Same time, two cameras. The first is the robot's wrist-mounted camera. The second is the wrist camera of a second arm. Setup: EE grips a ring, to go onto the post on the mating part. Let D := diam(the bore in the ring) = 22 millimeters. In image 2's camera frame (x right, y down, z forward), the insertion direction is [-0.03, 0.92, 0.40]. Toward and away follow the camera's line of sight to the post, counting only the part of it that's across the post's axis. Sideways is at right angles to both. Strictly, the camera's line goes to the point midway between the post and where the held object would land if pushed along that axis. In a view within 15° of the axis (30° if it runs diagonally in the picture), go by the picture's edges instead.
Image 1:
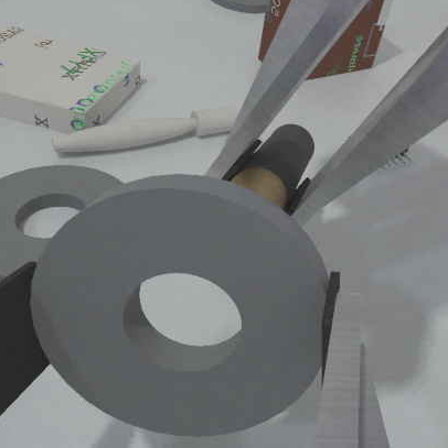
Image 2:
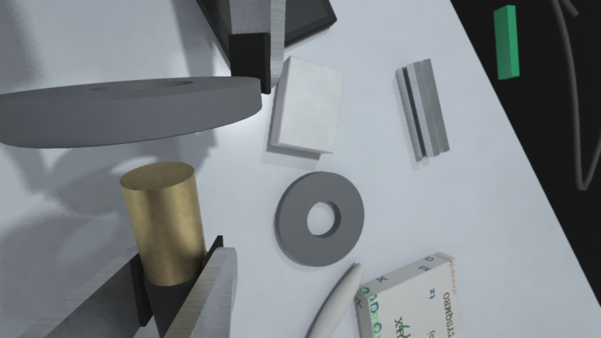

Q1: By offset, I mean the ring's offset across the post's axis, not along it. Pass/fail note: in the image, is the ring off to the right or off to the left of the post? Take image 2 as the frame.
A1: Off to the right
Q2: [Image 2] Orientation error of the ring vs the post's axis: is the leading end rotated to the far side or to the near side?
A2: near side
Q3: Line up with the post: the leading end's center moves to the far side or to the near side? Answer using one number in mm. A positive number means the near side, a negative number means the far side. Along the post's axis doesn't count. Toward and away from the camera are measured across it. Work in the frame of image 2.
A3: 7.4
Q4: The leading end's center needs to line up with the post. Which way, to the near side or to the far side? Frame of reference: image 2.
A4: near side
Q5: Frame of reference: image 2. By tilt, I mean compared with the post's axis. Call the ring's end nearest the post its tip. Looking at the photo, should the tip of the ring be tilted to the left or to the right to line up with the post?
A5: To the left.
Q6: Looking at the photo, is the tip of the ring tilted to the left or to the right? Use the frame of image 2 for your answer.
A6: To the right.
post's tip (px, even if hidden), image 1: (226, 239)
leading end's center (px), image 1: (195, 301)
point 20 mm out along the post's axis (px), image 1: (193, 287)
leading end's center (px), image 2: (153, 114)
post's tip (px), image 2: (158, 174)
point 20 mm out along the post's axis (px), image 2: (141, 92)
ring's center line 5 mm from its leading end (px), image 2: (148, 93)
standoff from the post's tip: 13.5 mm
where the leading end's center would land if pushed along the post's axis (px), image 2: (162, 163)
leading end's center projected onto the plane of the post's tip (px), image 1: (217, 267)
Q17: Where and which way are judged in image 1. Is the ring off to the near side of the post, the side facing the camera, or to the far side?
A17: far
